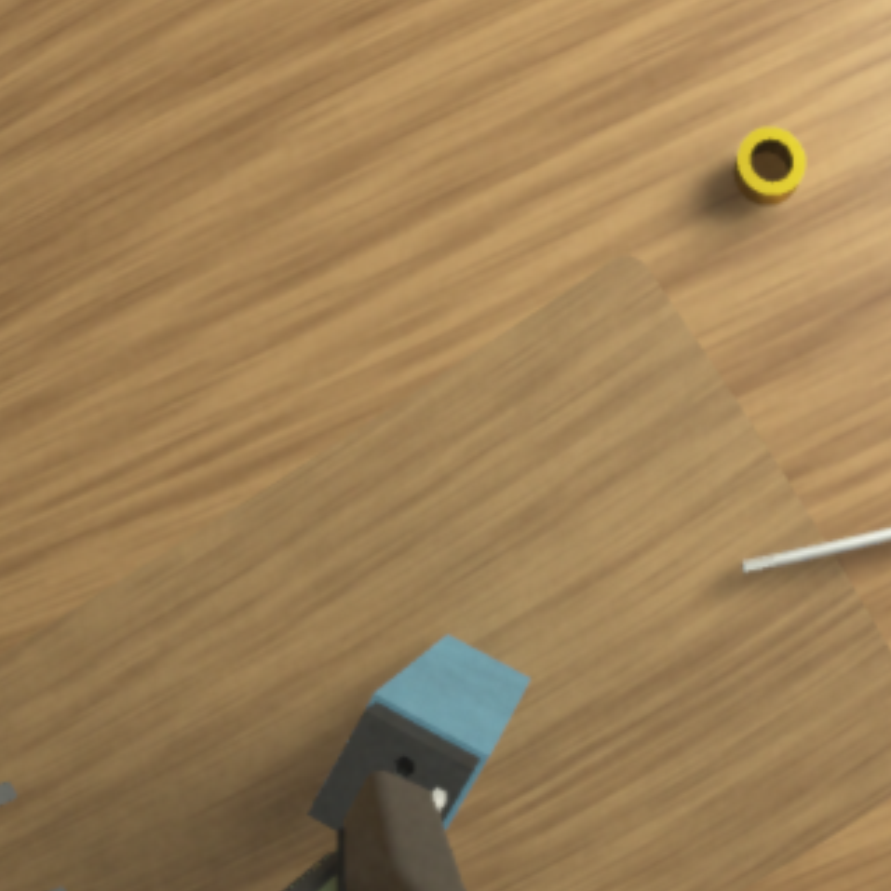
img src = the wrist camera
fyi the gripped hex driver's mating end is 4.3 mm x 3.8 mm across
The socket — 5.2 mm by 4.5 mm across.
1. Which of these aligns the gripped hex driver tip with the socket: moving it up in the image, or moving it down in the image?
up

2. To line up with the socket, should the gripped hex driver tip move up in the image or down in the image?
up

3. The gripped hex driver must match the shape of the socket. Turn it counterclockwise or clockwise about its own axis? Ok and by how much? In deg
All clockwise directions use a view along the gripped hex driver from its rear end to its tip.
Hard to tell from this view: probably between 5° clockwise and 32° counterclockwise. I'd look again from closer, or from another side.

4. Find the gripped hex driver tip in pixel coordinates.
(437, 797)

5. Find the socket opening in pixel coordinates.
(404, 766)

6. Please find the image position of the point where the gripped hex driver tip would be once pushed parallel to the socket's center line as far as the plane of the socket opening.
(443, 788)

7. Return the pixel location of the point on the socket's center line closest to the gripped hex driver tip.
(396, 775)
